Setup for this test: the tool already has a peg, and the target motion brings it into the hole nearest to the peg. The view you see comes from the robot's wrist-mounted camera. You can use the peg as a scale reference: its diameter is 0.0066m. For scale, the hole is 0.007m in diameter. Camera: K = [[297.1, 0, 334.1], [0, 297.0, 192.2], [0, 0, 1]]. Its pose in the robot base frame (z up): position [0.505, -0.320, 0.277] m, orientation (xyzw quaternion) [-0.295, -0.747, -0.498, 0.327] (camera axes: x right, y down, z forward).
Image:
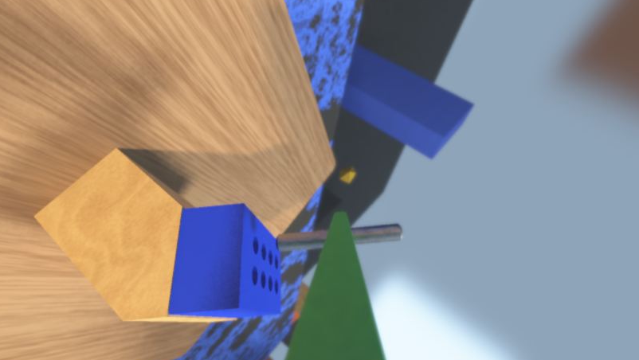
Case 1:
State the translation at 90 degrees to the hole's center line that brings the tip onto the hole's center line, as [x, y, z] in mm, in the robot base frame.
[0.0, 0.0, 0.0]
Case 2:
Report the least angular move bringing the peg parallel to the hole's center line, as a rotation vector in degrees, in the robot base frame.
[0, 0, 0]
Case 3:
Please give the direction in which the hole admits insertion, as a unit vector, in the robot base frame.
[0.68, -0.07, -0.73]
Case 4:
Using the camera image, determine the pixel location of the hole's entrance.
(255, 245)
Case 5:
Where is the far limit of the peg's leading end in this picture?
(278, 243)
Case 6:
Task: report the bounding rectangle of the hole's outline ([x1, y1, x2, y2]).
[253, 236, 258, 254]
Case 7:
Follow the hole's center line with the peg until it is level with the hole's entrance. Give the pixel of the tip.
(255, 245)
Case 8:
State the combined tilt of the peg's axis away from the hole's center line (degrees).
0
